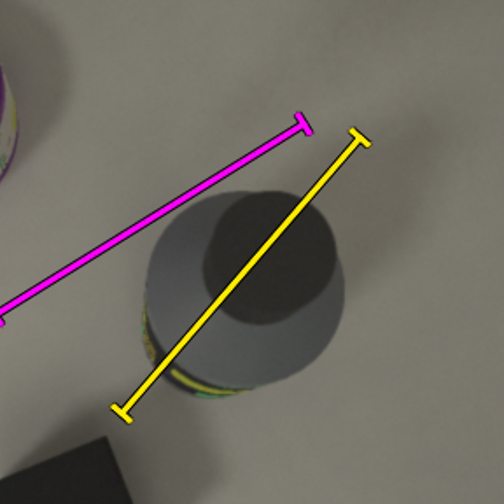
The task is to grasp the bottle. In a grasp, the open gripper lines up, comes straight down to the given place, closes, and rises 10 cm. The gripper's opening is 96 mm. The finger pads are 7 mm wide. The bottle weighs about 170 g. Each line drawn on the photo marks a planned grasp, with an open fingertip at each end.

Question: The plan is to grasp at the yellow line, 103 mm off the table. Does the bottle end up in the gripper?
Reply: Yes
